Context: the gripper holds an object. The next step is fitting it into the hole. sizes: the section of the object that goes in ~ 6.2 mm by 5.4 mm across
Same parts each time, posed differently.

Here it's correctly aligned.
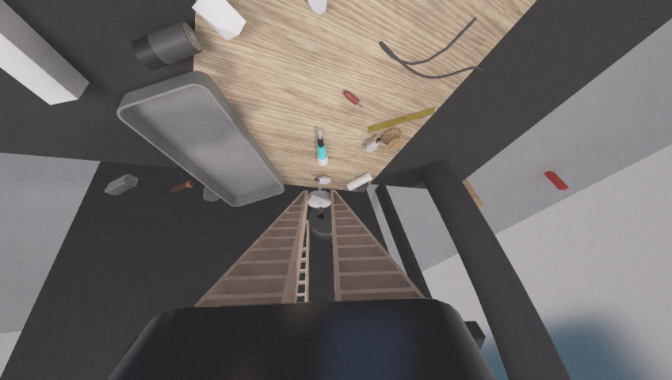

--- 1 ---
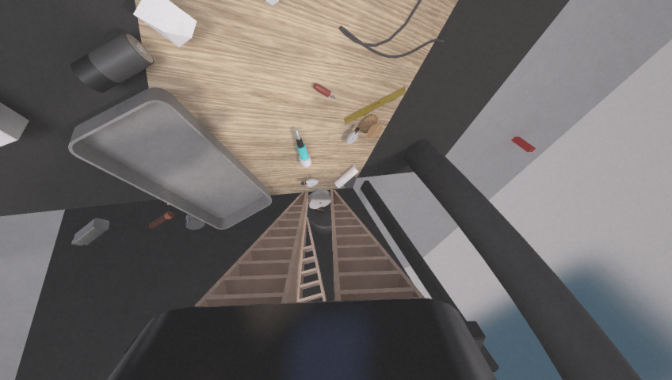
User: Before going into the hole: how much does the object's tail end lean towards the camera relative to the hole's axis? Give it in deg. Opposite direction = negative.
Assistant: 2

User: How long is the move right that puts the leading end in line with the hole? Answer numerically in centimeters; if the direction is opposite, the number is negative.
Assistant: -0.01

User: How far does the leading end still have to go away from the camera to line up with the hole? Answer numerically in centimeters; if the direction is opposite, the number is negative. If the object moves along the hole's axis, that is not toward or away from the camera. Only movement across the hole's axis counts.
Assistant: 0.04
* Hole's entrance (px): (320, 209)
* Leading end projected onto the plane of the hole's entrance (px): (320, 209)

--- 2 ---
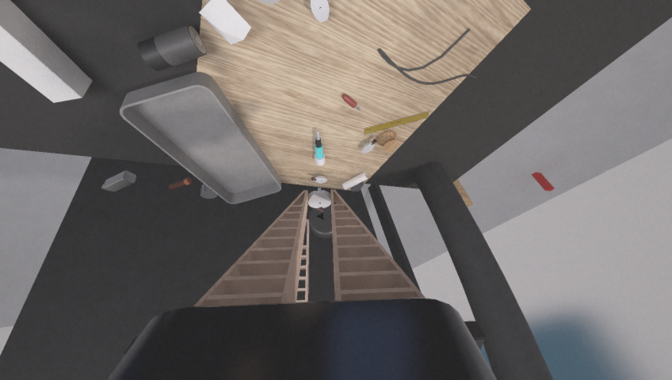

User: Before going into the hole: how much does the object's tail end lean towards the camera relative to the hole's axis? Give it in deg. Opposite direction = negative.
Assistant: -2

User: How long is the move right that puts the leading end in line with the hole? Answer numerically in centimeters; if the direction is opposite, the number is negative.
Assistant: 0.03

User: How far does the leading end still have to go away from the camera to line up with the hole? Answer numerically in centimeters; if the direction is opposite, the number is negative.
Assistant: 0.40
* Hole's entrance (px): (321, 216)
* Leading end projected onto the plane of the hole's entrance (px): (320, 220)

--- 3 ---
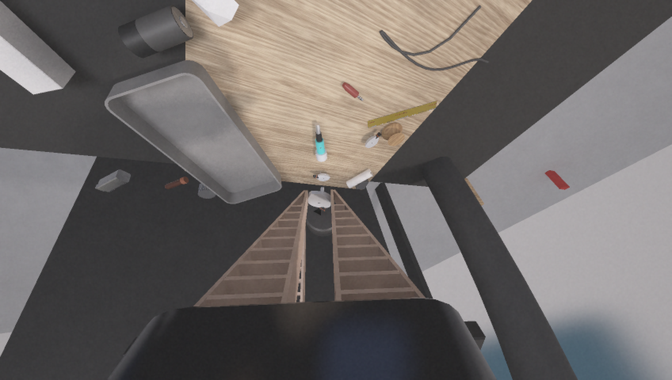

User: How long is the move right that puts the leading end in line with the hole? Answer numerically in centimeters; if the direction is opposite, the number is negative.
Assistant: -0.47
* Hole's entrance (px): (318, 211)
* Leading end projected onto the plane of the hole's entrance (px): (324, 211)

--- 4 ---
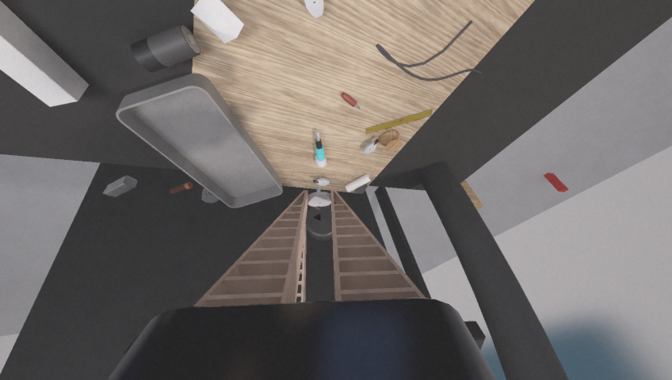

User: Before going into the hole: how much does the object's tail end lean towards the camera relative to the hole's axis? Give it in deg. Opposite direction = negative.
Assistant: 6

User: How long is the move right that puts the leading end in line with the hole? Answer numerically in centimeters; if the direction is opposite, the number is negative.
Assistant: -0.02

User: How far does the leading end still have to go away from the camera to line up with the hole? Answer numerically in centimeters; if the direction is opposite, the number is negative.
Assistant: -0.17
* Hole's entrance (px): (318, 217)
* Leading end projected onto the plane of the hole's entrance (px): (318, 215)

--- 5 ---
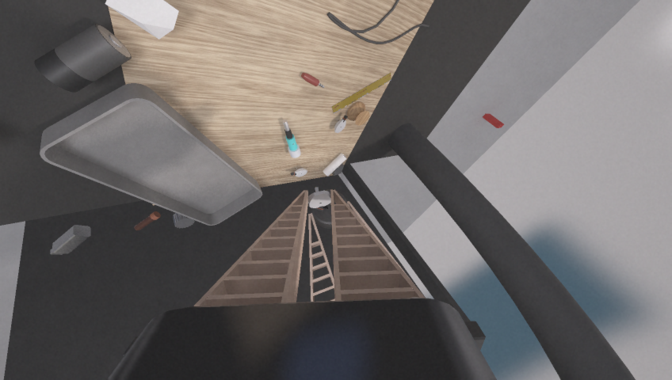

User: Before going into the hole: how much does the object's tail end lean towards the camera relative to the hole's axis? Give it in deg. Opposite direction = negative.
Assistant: 0

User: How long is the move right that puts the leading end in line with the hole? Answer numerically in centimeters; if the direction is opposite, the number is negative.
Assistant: 0.36

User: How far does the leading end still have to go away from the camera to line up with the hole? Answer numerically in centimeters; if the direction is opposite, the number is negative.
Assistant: 0.35
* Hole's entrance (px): (324, 205)
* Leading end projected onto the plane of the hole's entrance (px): (320, 209)

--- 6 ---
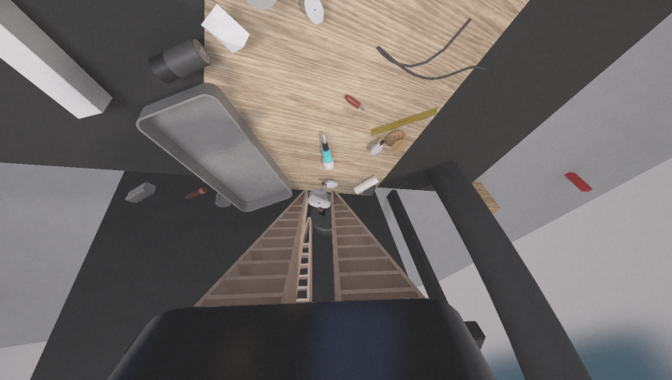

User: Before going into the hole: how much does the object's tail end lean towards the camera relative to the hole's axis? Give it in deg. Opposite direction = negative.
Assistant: 3

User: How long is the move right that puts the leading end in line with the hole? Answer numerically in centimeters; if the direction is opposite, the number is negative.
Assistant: 0.13

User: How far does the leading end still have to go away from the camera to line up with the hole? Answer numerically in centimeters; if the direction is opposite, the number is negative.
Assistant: 0.60
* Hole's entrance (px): (322, 213)
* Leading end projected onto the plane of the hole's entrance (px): (322, 219)

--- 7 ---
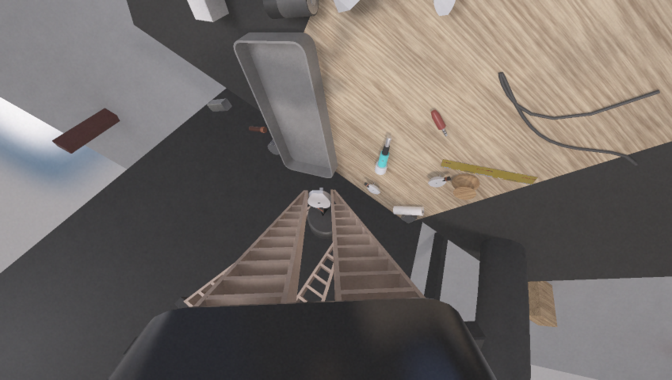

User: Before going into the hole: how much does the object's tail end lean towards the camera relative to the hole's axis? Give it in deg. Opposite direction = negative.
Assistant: -1

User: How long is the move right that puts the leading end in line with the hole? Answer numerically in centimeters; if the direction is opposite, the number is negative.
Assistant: 0.10

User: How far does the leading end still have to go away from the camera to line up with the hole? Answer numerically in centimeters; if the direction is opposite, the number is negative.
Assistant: -0.08
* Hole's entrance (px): (323, 211)
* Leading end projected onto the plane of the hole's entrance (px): (321, 210)
